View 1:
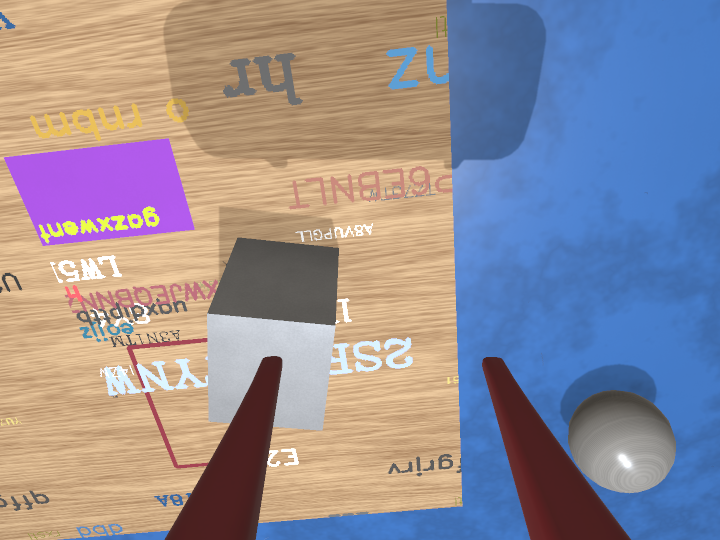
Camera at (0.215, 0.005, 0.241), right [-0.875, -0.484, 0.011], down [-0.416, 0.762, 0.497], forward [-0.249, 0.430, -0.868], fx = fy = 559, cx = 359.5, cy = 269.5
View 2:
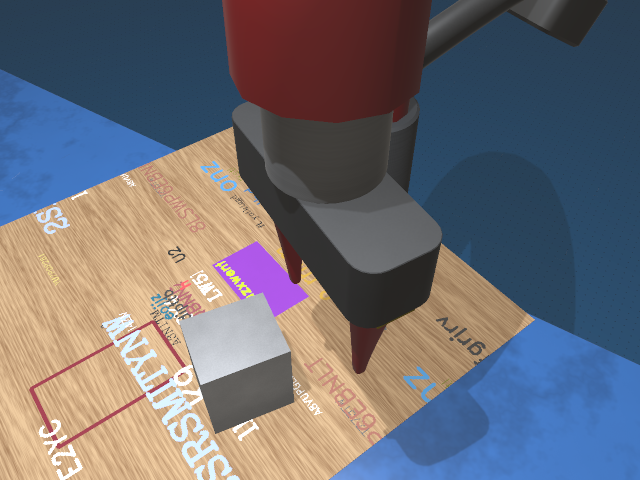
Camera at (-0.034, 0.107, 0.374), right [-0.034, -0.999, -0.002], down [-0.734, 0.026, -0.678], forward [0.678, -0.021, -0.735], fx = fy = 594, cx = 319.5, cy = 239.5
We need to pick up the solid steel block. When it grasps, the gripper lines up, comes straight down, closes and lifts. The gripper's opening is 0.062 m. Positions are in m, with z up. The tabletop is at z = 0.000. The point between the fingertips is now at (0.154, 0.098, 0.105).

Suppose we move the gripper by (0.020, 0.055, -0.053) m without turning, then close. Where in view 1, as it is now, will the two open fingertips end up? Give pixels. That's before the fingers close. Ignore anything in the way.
(197, 354) and (343, 354)

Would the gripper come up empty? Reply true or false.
false

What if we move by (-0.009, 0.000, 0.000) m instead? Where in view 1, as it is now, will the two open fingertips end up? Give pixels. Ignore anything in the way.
(308, 372) and (505, 373)

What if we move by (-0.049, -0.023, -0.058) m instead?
(433, 277) and (586, 277)

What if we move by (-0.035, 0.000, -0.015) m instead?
(379, 372) and (556, 372)
